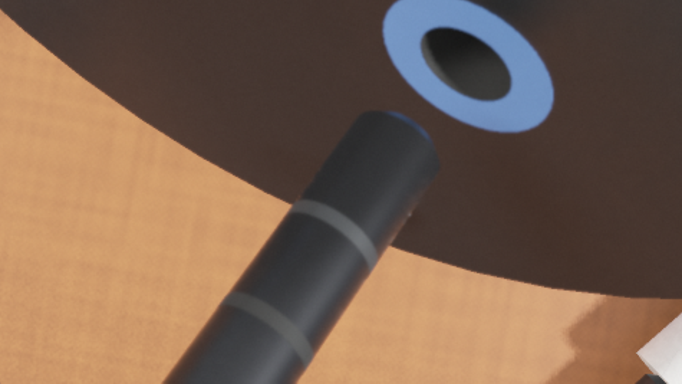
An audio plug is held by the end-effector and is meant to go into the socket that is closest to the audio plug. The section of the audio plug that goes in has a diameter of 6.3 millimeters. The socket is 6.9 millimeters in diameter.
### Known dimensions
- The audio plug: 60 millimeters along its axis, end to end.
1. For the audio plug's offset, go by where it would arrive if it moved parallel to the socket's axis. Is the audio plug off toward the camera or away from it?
away

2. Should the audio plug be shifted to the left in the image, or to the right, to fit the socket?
It should be shifted to the right.
